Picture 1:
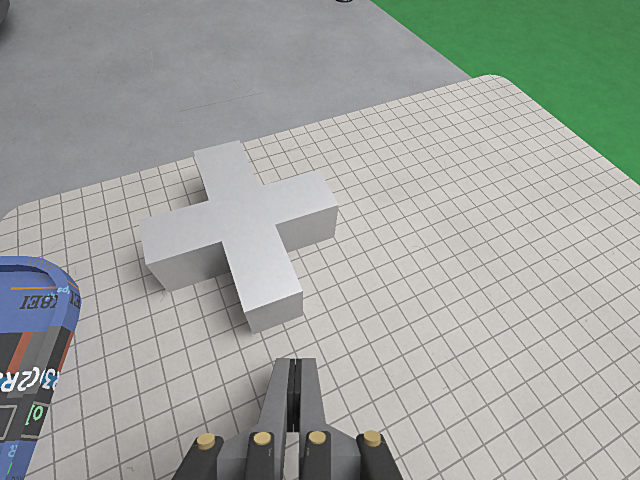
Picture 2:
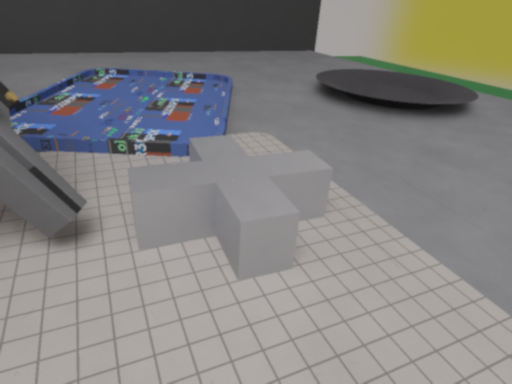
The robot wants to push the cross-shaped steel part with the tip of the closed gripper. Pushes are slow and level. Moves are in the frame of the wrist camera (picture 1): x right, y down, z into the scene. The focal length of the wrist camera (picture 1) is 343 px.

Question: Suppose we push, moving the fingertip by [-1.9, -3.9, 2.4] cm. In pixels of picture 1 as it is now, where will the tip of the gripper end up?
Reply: [261, 277]

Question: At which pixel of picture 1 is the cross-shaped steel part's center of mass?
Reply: [245, 229]

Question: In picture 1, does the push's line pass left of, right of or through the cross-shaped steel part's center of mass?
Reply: Through it

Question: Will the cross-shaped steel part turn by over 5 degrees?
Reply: No.
